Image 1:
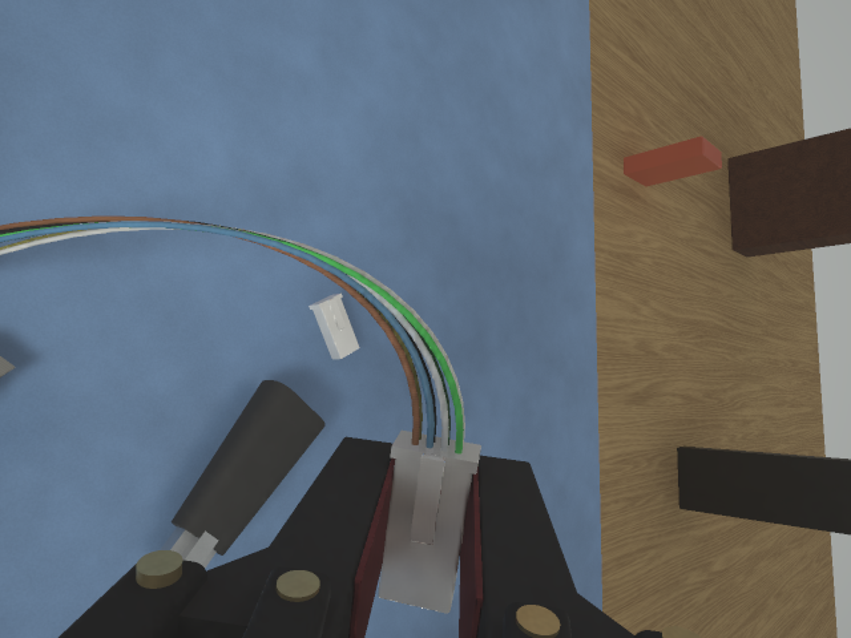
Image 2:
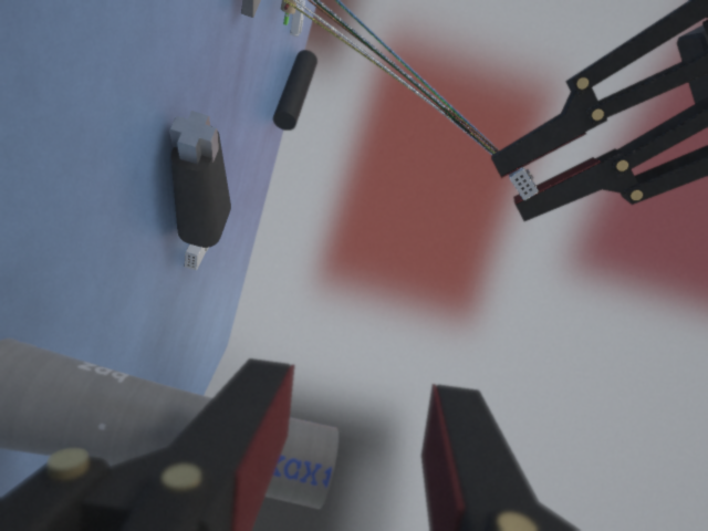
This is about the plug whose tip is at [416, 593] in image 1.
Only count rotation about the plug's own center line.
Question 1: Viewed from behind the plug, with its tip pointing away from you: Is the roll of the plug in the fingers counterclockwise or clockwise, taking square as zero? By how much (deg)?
6 degrees clockwise
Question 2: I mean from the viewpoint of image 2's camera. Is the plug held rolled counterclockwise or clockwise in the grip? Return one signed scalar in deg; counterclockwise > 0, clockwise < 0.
6
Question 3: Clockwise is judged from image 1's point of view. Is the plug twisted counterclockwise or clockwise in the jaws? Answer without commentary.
Clockwise
